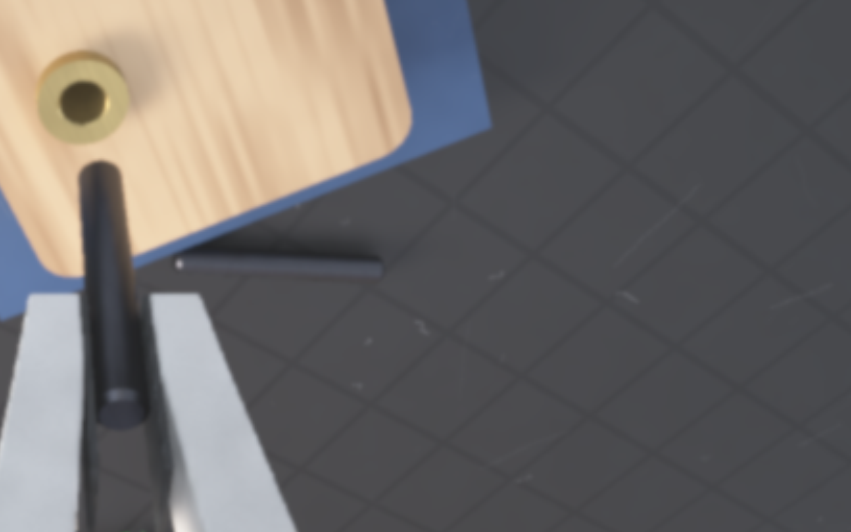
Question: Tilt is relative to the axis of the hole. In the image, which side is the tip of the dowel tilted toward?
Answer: Right
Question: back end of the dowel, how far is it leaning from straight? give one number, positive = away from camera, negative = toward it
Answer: +3°
